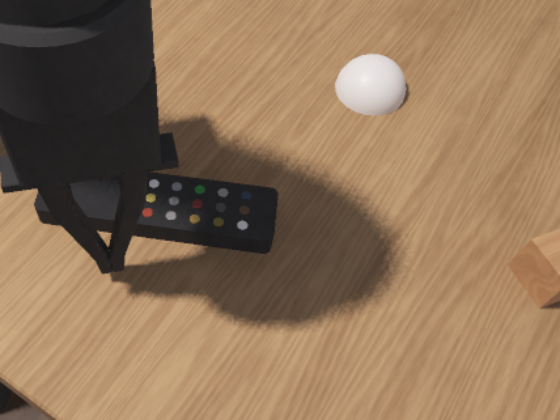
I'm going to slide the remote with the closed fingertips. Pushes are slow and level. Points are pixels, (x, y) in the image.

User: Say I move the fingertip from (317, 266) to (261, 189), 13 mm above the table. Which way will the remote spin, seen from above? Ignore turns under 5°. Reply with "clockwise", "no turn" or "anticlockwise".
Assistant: anticlockwise
